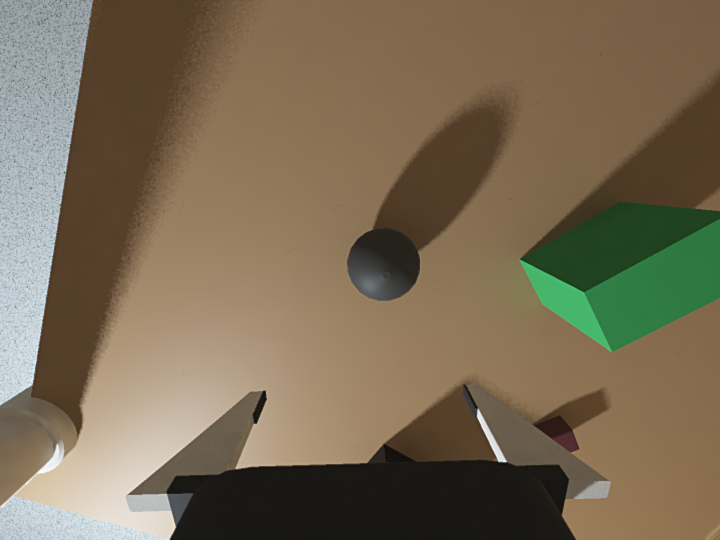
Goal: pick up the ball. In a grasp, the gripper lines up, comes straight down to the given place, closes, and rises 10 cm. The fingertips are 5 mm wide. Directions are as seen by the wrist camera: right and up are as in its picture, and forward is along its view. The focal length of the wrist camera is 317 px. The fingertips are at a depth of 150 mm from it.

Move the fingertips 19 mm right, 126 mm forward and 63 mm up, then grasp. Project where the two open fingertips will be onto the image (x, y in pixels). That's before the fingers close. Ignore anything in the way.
(331, 265) and (437, 262)

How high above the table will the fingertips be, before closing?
32 mm

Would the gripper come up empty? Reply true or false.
false

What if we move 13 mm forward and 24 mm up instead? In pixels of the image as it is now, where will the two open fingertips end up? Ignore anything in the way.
(273, 338) and (454, 332)

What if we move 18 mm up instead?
(266, 355) and (462, 349)

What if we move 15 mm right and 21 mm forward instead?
(305, 379) and (477, 374)
